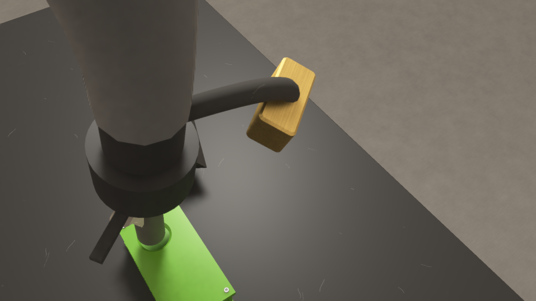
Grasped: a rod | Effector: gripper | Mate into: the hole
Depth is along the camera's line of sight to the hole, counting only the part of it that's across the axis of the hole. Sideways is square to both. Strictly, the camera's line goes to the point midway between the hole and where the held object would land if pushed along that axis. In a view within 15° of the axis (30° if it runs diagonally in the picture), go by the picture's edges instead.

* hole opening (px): [154, 236]
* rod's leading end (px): [151, 232]
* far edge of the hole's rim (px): [149, 224]
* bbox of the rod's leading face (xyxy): [136, 220, 165, 245]
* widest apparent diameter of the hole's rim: 31 px
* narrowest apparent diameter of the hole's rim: 26 px
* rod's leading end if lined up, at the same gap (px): [151, 229]
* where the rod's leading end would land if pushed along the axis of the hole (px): [153, 239]
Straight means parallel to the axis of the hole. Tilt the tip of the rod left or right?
Right
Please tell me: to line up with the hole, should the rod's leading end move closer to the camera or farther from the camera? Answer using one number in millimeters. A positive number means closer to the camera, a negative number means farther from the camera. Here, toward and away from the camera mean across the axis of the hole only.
-3.0
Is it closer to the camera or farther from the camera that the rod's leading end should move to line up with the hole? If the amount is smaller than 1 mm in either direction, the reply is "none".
farther
